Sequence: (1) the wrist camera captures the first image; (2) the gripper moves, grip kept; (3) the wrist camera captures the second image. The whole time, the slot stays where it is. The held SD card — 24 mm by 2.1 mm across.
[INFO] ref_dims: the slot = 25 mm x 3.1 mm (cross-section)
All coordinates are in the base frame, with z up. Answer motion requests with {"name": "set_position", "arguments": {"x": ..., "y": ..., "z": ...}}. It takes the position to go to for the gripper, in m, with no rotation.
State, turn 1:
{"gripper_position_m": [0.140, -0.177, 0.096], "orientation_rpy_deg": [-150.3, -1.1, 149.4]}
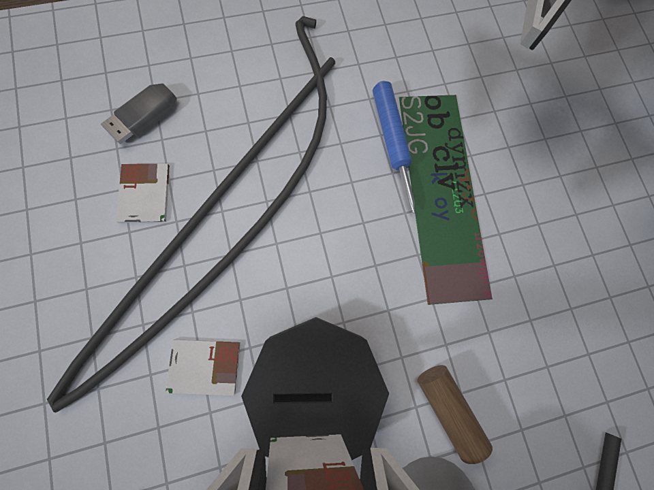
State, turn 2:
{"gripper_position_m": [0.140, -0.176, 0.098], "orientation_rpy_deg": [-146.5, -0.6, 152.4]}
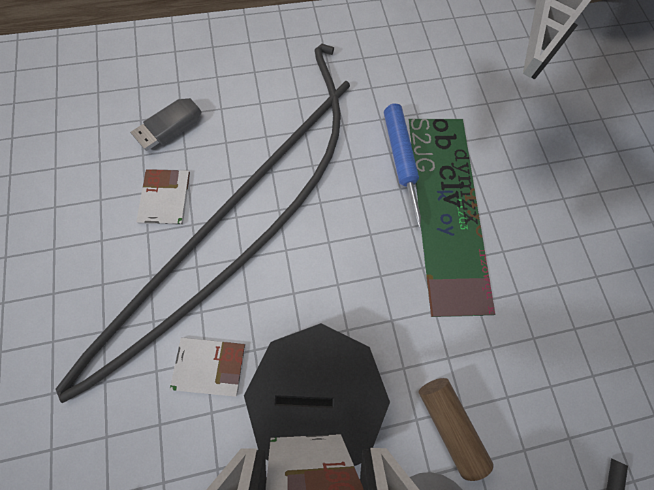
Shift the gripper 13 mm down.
{"name": "set_position", "arguments": {"x": 0.140, "y": -0.176, "z": 0.085}}
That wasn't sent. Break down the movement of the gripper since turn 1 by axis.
[0.000, 0.001, 0.002]
